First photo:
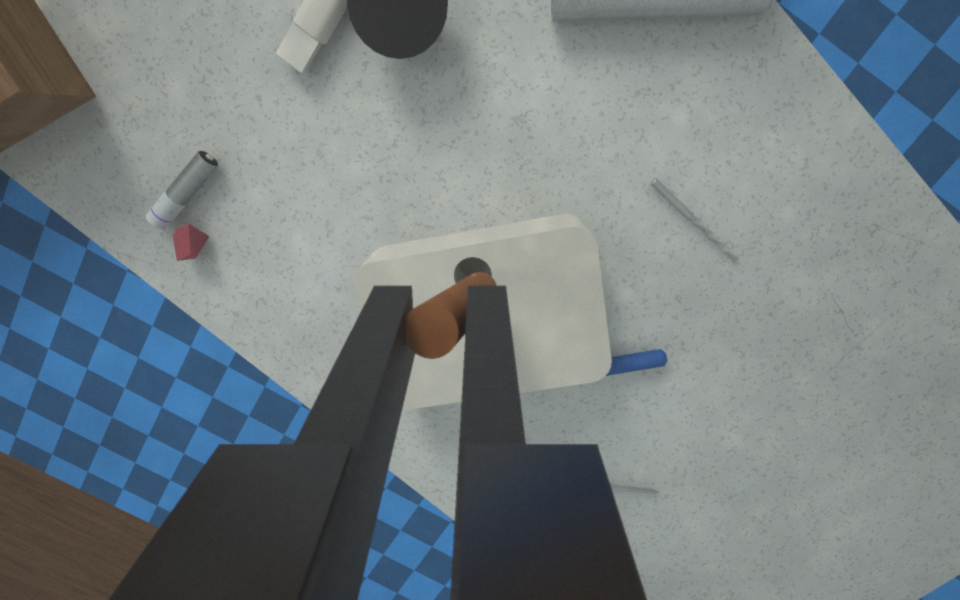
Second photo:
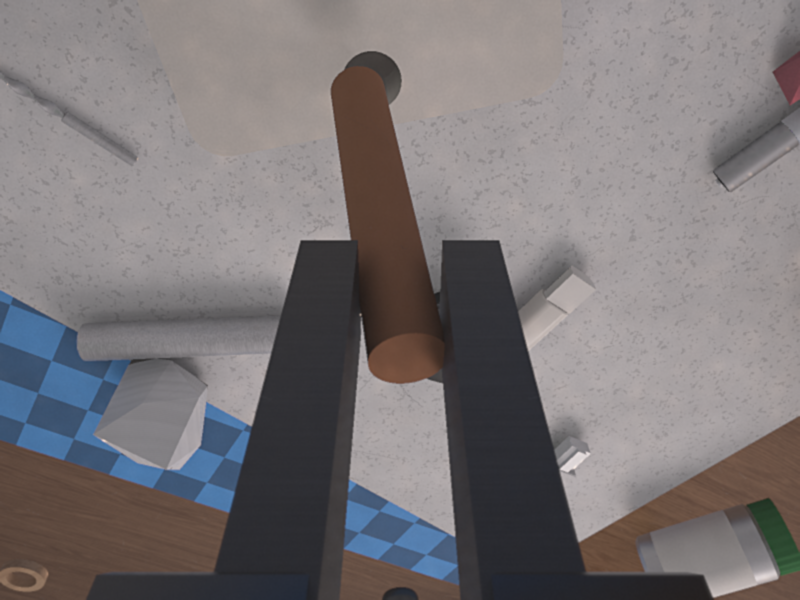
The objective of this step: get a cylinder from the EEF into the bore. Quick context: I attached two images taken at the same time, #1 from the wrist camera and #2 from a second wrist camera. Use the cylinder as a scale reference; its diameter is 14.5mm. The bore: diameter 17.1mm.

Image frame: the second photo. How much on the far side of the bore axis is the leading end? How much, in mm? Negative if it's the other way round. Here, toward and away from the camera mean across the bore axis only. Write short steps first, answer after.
The second photo: leading end at (357, 91), bore at (371, 81)
The first photo: leading end at (480, 289), bore at (472, 275)
Let g be the gap along the axis, d the offset away from the second photo's camera, and s the offset to the right in the second photo
s ≈ -3.9 mm
In the second photo it looks 2.6 mm out along the axis: 0.32 g + 0.95 d + 0.03 s = 2.6
In the first photo it looks 5.1 mm out along the axis: 0.28 g - 0.95 d + 0.13 s = 5.1
Solving: g = 13.9 mm, d = -1.8 mm
Answer: -1.8
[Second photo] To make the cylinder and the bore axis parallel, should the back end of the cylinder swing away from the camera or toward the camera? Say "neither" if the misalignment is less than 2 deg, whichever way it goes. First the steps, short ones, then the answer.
If it were straight, the cylinder would be seen about 20° from end-on
It's seen about 31° from end-on
Its back end leans 31 - 20 = 11° away from the camera, so its leading end points toward the camera
Answer: toward
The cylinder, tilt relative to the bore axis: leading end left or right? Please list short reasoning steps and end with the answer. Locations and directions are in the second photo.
Leading end at (357, 91)
50 mm back along its center line: (380, 212)
If it were straight, that would be at (354, 176)
The difference has a component of 26.1 px right
At about 4.7 px/mm, that's 26.1 / 4.7 = 5.6 mm
Its back end leans asin(5.6 / 50) = 6° that way, so its leading end points left
Answer: left
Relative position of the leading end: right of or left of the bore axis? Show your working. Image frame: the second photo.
Leading end at (357, 91), bore at (371, 81)
Gap along the axis ≈ 13.6 mm
Pushed straight in, it lands at (358, 74)
Its miss has a component of 13.7 px left
Scale that way ≈ 3.53 px/mm
Offset = 13.7 / 3.53 = 3.9 mm
Answer: left
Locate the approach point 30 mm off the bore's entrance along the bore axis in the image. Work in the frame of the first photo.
(468, 296)
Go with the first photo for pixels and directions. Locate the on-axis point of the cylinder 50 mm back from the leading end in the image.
(459, 307)
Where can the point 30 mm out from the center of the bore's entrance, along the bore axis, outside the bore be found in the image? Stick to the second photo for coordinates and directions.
(372, 122)
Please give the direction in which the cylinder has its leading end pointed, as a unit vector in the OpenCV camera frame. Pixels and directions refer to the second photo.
[-0.14, -0.73, 0.67]
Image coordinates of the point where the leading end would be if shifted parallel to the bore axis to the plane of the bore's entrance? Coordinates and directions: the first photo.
(481, 280)
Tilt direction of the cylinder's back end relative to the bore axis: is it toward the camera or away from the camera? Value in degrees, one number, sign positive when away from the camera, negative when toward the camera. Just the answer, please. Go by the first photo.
-10
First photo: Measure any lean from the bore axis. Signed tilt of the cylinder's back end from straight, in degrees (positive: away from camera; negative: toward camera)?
-10°
